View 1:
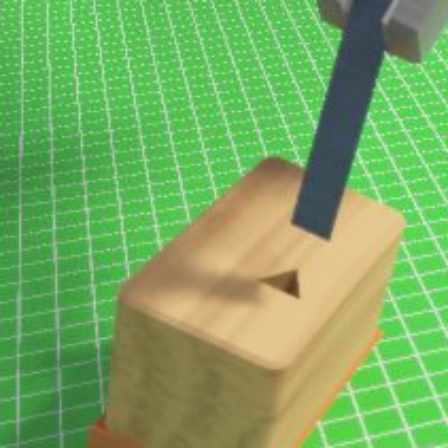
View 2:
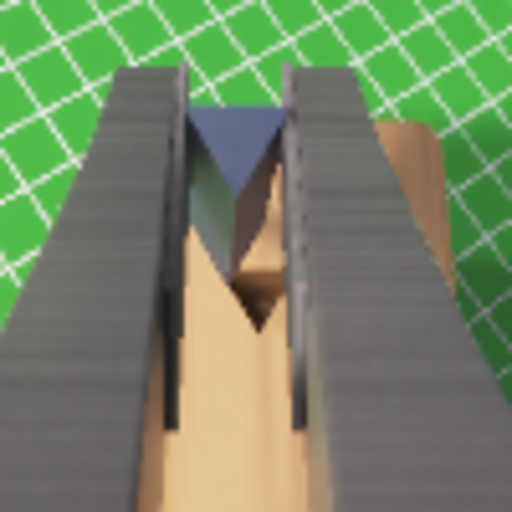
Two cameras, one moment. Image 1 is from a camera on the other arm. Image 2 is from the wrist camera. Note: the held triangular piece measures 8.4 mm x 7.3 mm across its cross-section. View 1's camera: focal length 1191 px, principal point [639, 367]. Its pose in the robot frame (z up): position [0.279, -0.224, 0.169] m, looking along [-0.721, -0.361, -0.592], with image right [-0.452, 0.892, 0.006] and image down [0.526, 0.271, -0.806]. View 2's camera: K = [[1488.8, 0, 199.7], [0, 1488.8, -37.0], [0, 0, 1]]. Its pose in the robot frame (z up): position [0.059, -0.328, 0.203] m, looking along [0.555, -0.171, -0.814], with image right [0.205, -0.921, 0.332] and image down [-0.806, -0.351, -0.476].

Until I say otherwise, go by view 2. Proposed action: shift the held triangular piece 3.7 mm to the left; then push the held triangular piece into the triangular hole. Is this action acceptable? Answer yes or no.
No. That move goes the wrong way. Swing the held triangular piece's rear end 11° further from the camera, pivoting on its tip. Shift the held triangular piece 3.7 mm to the right. Then push it straight in.
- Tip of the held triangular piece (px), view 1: [315, 229]
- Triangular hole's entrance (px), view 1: [284, 282]
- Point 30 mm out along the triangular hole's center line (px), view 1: [310, 162]
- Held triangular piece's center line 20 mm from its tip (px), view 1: [341, 137]
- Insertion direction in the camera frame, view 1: [-0.34, 0.70, 0.62]
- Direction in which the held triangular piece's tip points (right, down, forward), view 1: [-0.37, 0.80, 0.46]
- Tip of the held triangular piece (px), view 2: [227, 245]
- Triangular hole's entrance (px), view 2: [257, 290]
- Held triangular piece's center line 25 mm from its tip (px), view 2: [230, 206]
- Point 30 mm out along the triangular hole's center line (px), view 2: [262, 200]
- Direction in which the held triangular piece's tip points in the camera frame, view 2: [0.00, 0.33, 0.94]
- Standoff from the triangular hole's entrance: 16.0 mm
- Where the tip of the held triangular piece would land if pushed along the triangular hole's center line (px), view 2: [227, 290]
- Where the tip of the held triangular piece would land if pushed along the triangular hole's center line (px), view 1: [301, 290]
